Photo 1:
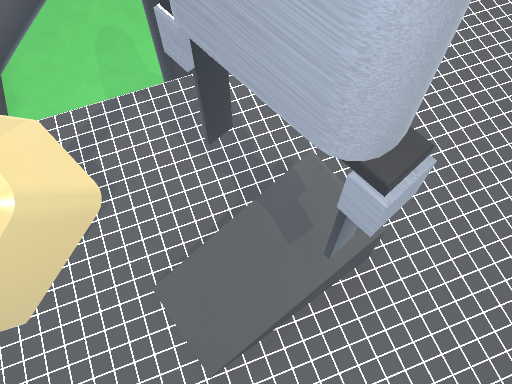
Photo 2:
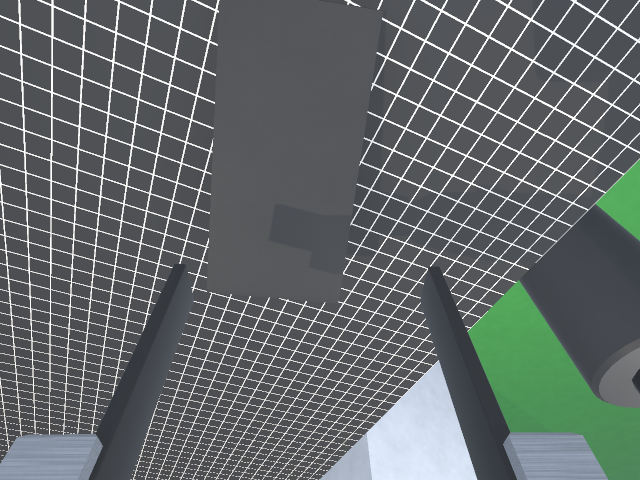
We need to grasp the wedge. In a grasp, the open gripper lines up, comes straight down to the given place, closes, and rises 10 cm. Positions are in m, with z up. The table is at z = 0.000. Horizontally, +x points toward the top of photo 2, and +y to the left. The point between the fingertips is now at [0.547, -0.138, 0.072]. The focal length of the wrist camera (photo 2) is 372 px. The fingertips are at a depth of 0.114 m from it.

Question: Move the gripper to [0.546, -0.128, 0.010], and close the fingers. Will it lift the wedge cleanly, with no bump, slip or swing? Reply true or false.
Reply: true
